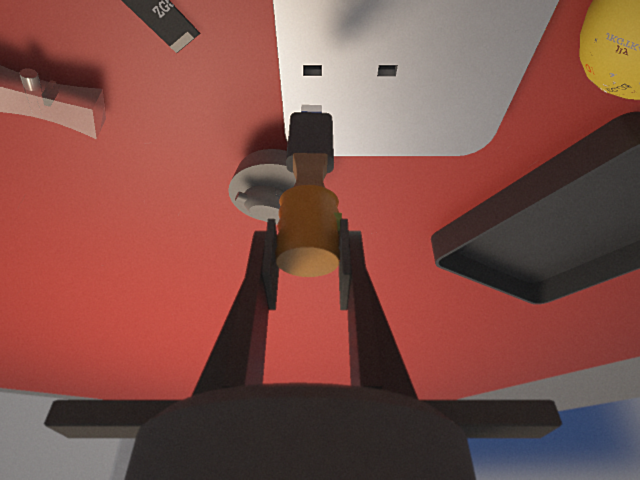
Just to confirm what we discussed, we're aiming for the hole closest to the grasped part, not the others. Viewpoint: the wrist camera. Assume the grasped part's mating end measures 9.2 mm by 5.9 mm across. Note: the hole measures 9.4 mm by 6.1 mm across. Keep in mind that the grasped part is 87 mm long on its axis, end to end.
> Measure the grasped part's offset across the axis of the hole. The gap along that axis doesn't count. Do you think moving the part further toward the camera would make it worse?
No

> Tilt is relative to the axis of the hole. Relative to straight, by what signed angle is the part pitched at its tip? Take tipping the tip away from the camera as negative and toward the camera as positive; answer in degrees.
-6°
